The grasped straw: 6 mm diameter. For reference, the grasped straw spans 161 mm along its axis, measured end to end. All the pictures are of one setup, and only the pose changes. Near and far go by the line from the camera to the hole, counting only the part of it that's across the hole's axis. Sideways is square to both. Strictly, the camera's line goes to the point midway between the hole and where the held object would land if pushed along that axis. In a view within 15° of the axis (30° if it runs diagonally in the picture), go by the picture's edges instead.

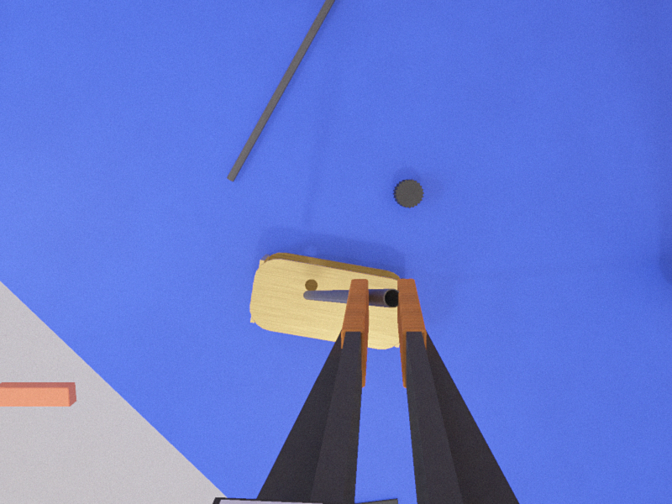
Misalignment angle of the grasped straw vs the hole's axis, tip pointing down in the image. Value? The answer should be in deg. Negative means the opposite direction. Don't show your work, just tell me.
13
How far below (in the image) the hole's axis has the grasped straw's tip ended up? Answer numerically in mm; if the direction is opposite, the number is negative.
-0.5
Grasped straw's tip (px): (307, 295)
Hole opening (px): (311, 285)

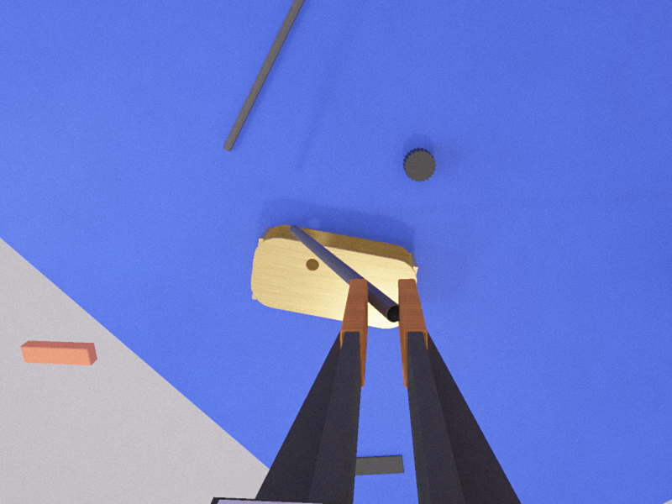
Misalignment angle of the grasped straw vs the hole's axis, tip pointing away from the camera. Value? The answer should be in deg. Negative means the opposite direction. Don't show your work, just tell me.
15
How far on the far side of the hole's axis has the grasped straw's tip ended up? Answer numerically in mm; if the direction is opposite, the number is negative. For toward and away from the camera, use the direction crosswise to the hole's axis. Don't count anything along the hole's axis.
-23.6
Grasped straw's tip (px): (294, 229)
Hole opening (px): (312, 264)

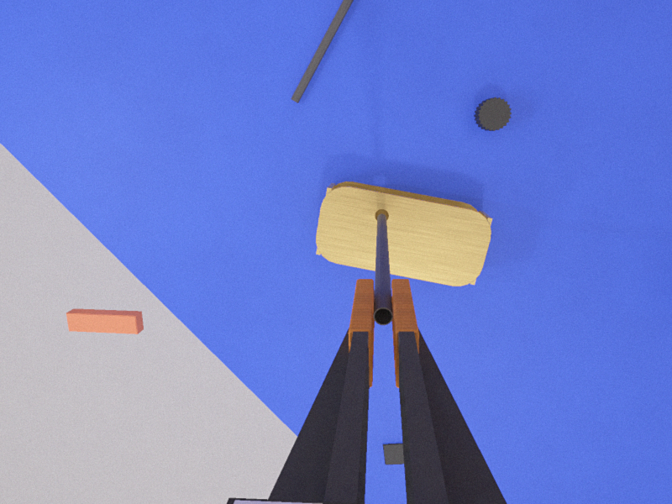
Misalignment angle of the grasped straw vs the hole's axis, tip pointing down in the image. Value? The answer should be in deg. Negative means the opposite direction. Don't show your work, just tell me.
0
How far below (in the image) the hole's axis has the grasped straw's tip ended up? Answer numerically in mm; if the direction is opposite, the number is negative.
0.0
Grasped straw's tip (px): (381, 218)
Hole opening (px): (381, 215)

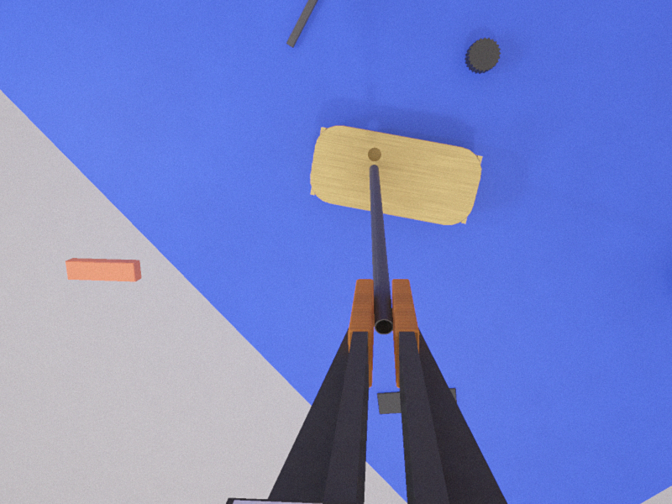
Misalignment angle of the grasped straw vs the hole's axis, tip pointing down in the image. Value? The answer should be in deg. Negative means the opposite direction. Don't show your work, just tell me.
-13
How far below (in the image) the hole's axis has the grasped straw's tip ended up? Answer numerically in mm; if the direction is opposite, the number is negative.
7.7
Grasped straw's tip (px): (373, 169)
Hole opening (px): (374, 154)

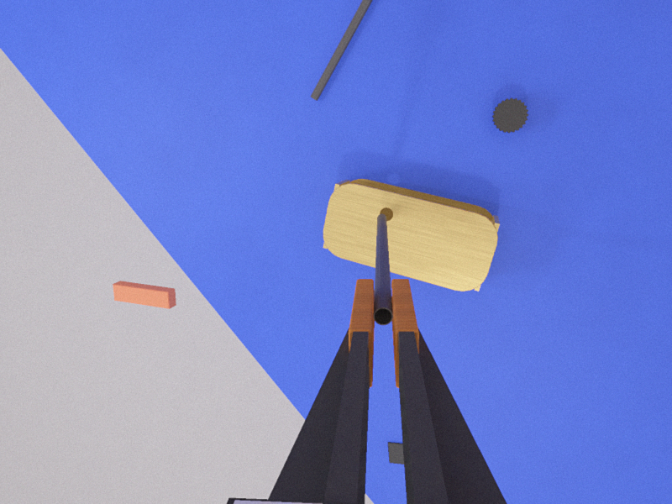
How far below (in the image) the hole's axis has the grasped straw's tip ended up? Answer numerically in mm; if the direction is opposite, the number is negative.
0.6
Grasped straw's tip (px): (381, 218)
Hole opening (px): (386, 214)
